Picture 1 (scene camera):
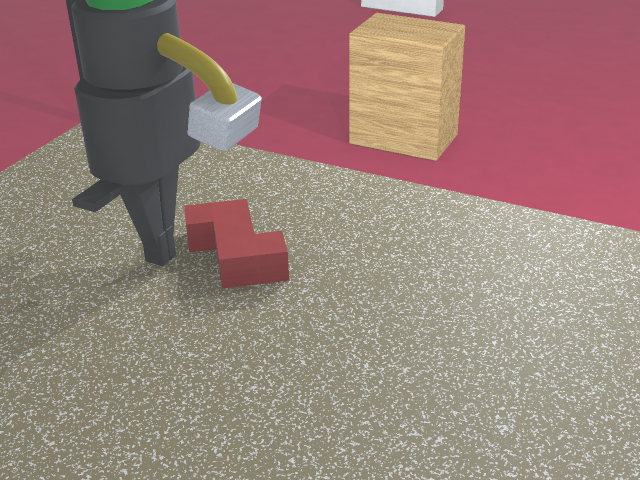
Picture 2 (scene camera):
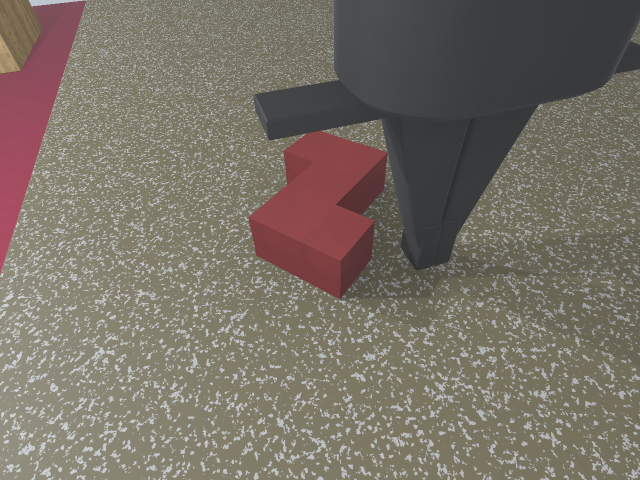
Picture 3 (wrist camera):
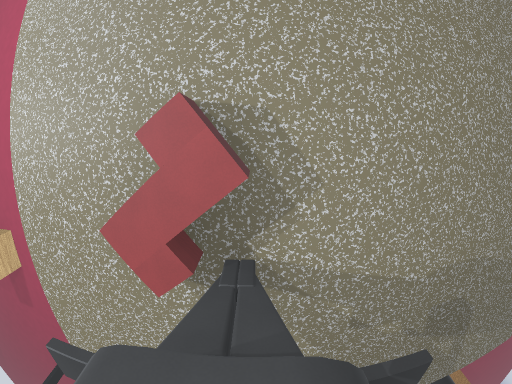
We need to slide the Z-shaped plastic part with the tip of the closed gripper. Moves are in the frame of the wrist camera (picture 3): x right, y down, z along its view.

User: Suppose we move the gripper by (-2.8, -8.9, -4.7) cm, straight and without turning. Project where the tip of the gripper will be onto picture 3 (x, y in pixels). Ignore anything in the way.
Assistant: (164, 84)

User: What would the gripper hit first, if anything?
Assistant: The Z-shaped plastic part

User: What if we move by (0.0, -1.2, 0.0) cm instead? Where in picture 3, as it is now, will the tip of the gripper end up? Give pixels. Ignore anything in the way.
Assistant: (240, 251)
